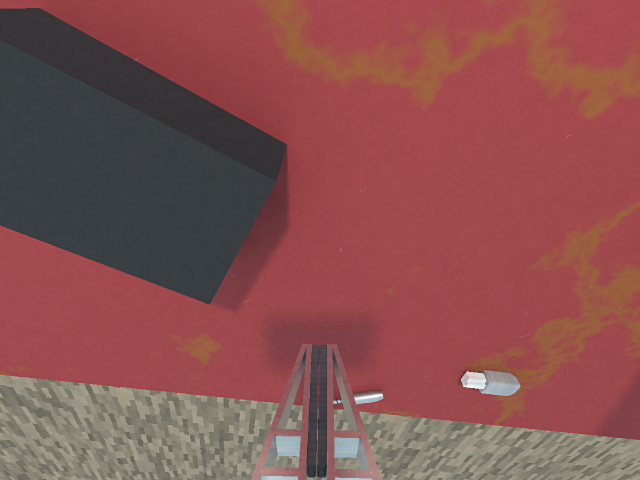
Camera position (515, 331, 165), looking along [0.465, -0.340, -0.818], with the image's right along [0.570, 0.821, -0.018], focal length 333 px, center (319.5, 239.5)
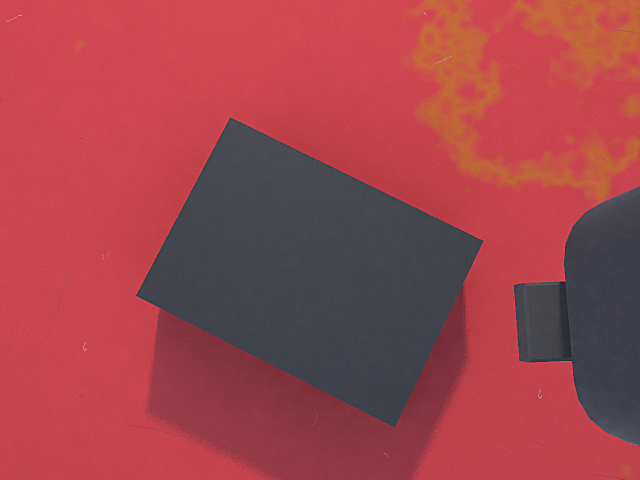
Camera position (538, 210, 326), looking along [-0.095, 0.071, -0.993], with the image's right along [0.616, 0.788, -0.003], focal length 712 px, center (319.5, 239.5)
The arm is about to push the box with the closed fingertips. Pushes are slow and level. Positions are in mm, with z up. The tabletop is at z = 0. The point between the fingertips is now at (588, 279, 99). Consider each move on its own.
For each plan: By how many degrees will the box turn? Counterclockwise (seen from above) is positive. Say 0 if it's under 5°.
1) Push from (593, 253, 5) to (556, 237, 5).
0
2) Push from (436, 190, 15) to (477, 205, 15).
0
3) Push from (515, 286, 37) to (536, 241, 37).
-21
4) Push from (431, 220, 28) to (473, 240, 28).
-16
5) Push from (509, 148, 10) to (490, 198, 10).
-26
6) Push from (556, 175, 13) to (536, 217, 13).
23
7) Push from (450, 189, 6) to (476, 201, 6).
0
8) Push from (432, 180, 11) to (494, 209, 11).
0
